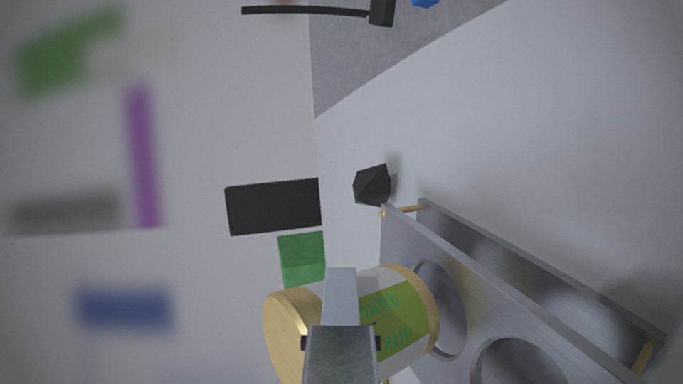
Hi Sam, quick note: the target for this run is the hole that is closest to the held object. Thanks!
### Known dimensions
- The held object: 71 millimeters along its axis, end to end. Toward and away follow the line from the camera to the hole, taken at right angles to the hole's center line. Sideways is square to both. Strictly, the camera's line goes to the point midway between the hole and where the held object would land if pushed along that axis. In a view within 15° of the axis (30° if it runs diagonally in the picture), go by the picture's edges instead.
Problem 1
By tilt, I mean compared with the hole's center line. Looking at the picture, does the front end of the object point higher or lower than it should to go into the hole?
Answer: higher
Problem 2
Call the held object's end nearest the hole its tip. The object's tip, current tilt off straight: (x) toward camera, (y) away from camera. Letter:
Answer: y
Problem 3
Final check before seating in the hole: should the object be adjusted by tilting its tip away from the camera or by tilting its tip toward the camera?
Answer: It should be adjusted by tilting its tip 19° toward the camera.
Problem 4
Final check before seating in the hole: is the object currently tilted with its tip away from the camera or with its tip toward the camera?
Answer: It is tilted with its tip 19° away from the camera.
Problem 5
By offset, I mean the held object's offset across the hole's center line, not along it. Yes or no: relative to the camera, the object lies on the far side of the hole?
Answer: Yes
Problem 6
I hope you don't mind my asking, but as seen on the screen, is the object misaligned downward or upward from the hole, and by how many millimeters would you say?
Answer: Upward, 6.0 mm
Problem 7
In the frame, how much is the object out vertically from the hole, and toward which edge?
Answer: 6.0 mm, toward the top edge
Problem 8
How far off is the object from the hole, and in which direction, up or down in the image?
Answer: 6.0 mm up
